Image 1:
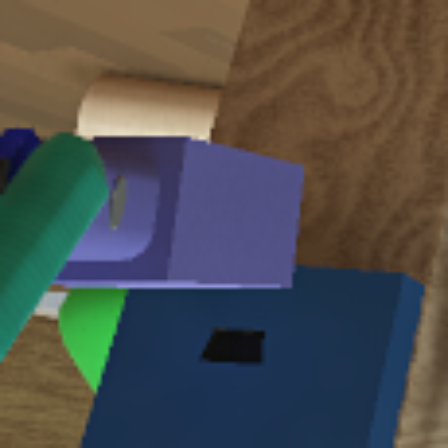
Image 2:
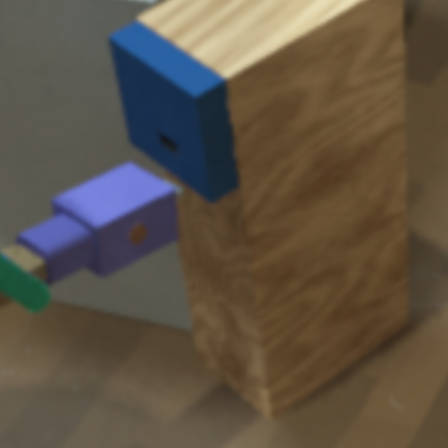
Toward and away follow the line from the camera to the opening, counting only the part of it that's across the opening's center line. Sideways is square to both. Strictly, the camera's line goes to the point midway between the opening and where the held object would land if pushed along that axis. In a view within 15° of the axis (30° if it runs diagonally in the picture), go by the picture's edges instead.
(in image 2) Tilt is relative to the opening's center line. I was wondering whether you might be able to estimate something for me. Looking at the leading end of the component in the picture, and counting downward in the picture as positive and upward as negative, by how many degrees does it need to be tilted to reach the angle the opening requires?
-4°

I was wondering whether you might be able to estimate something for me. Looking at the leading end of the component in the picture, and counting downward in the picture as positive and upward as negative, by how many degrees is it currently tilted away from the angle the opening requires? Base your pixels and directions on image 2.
+4°

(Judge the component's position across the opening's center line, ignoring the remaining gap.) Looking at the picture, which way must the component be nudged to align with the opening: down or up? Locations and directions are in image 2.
Up

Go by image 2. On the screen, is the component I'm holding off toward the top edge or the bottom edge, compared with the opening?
bottom

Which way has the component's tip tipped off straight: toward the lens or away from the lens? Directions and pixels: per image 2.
Away from the lens, by 9°.

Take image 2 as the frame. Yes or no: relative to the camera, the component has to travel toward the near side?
Yes

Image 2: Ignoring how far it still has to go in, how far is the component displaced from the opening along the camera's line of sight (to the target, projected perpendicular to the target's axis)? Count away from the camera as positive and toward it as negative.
+7 mm

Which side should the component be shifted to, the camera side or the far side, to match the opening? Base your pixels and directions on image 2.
The camera side, 7 mm.
